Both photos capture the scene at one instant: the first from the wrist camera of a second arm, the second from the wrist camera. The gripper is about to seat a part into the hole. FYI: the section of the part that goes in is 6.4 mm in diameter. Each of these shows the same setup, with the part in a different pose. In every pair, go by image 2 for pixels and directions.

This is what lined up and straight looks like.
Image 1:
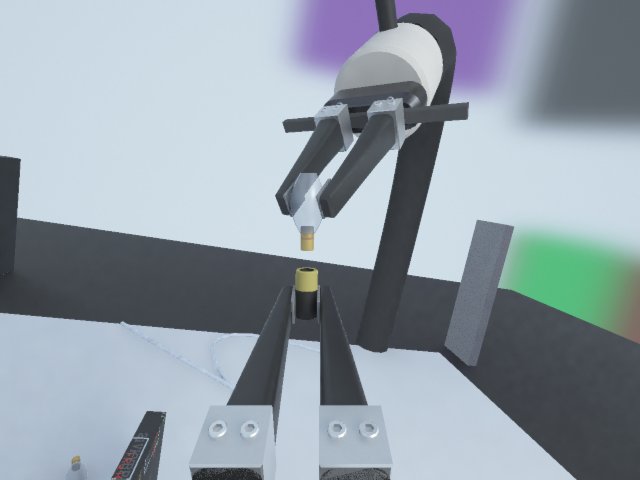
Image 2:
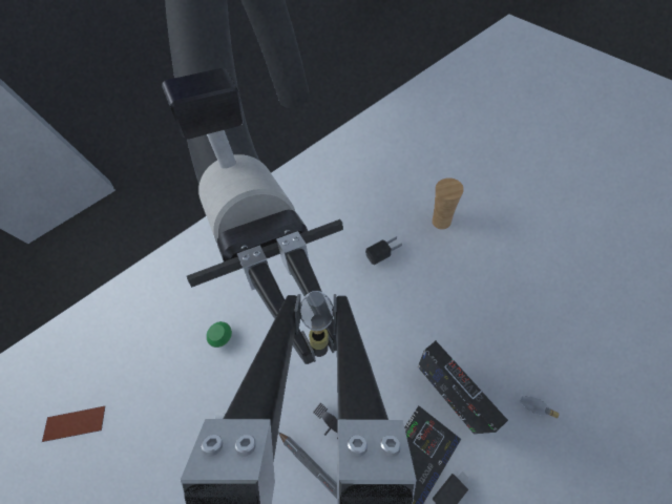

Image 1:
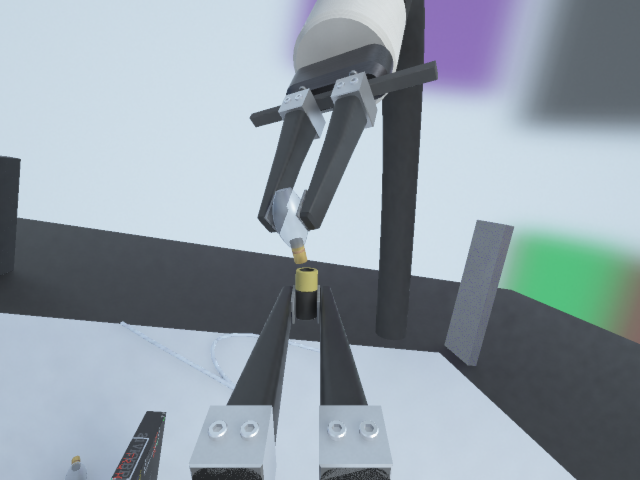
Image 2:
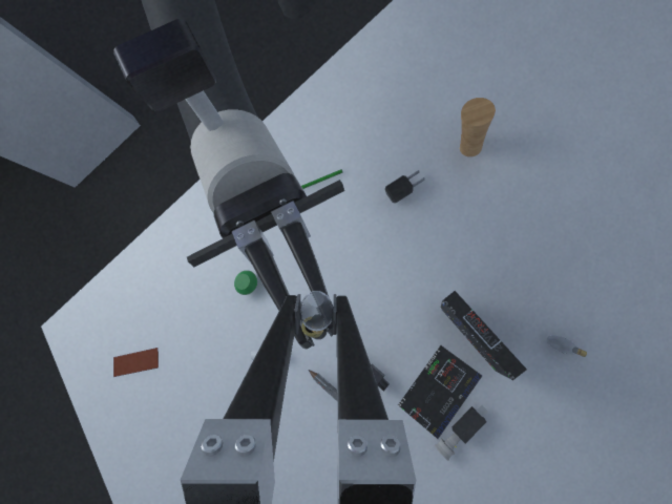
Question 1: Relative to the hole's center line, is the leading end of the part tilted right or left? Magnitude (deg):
Left, 7°

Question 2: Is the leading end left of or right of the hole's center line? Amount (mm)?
Right, 4.1 mm

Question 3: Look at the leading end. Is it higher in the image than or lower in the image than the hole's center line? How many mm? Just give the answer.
Lower, 1.6 mm
